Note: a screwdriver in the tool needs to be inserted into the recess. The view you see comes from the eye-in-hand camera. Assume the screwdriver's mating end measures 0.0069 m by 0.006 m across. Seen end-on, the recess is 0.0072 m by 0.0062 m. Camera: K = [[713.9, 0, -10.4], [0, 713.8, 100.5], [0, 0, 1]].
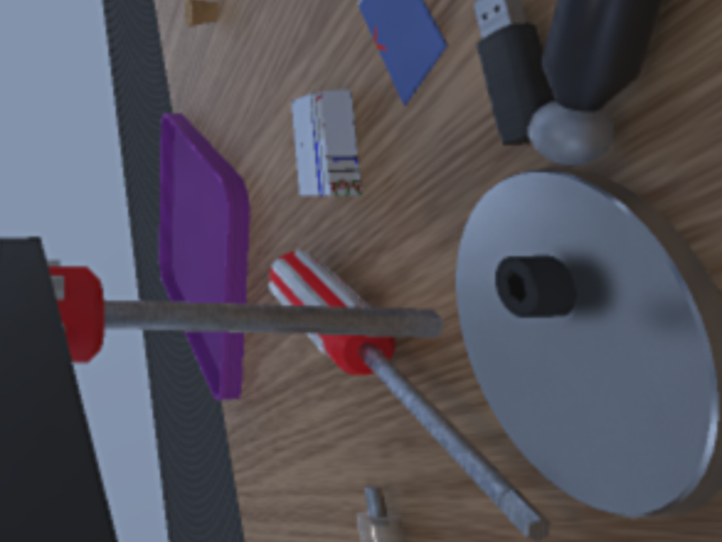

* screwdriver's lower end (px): [435, 323]
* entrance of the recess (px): [514, 286]
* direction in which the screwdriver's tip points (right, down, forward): [1.00, 0.03, 0.00]
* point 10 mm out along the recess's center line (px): [473, 288]
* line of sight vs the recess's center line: 57°
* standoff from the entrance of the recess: 18.1 mm
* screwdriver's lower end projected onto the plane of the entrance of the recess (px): [508, 321]
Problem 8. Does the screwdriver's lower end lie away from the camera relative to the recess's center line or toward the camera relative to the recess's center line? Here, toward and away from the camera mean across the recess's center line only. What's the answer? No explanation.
away
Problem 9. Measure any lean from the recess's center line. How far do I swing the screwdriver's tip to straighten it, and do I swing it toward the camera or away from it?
3°, toward the camera
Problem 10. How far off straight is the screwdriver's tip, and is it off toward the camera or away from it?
3°, away from the camera
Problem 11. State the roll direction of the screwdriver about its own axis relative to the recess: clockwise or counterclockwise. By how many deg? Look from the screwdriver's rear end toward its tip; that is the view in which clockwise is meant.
Can't tell exactly from this view: probably between 12° clockwise and 19° counterclockwise. I'd look again from closer, or from another side.
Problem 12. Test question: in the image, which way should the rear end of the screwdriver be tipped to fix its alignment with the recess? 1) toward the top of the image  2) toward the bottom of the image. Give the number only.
2
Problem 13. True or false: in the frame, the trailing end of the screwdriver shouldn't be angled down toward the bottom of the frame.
False
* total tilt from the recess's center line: 4°
